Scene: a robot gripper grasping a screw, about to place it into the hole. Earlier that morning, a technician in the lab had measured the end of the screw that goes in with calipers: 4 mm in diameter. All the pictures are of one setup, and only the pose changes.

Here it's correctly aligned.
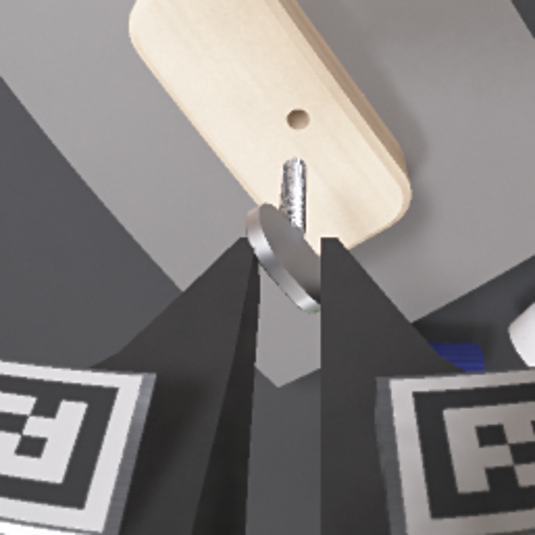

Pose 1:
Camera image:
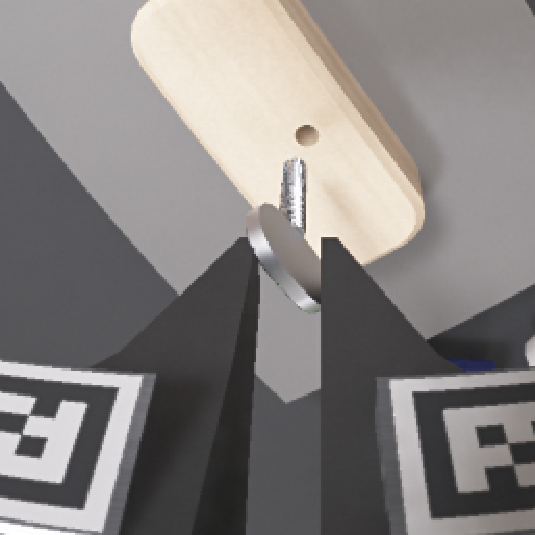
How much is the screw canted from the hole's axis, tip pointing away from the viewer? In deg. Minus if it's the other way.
+1

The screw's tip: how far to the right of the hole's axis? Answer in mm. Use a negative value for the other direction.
-1.3

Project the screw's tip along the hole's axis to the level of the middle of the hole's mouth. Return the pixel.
[299, 134]

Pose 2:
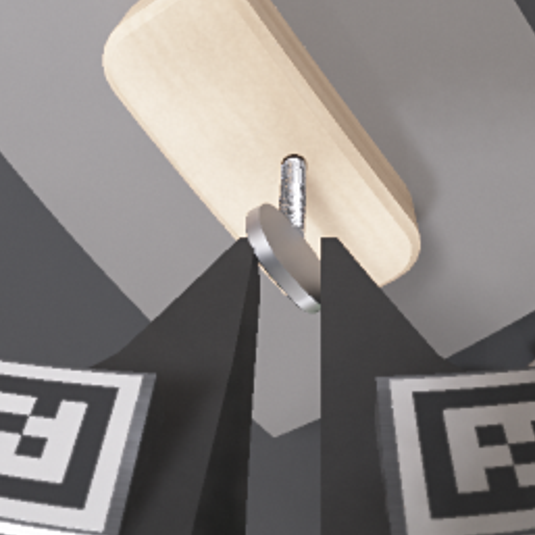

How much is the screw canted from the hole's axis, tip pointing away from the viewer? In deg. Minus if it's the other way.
0

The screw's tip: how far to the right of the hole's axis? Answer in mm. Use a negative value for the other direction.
0.0

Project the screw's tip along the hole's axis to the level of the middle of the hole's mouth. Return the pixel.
[294, 164]
